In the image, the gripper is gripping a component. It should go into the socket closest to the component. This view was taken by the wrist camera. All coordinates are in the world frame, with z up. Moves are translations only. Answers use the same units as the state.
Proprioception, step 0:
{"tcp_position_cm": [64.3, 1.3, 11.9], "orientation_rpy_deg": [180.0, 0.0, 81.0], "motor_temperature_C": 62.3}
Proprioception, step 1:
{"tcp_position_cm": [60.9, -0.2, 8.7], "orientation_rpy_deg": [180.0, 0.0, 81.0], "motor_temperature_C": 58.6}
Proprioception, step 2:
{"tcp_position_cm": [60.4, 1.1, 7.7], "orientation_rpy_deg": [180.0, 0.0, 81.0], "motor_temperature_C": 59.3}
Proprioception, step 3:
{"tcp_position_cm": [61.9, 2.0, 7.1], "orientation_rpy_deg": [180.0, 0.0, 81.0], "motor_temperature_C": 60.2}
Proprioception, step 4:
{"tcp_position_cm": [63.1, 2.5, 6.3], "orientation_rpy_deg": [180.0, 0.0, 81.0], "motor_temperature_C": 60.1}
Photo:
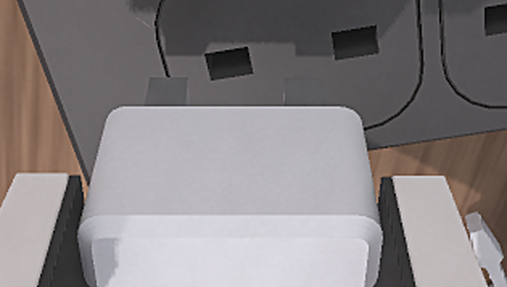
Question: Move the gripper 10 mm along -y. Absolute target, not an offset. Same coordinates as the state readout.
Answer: [63.1, 1.5, 6.3]

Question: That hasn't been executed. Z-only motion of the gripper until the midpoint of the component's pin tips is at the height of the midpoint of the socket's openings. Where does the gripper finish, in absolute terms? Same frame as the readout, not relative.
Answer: [63.1, 2.5, 5.5]
